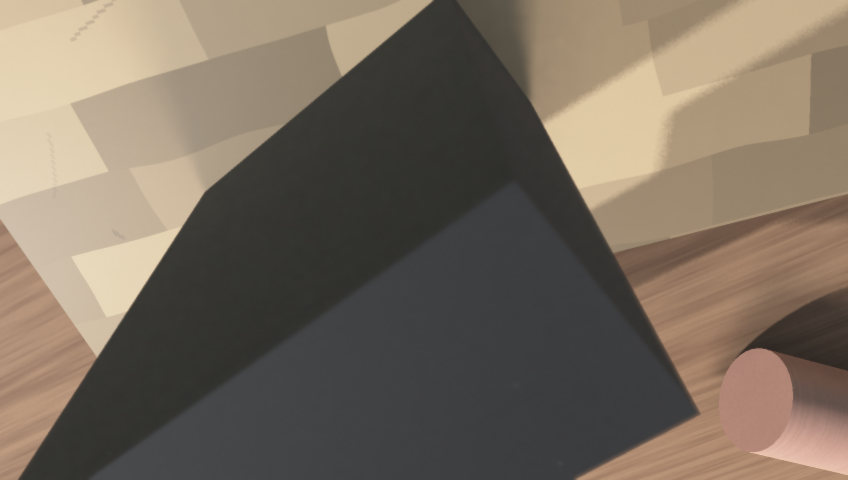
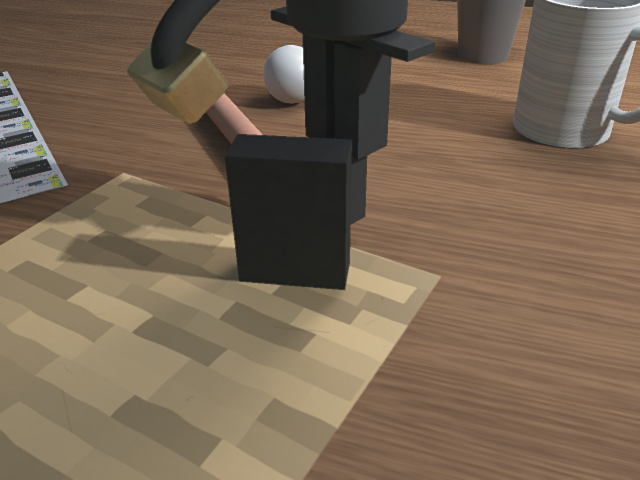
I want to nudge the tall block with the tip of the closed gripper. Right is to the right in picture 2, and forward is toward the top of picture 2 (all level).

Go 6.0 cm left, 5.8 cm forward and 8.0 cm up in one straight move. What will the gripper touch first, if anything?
Nothing
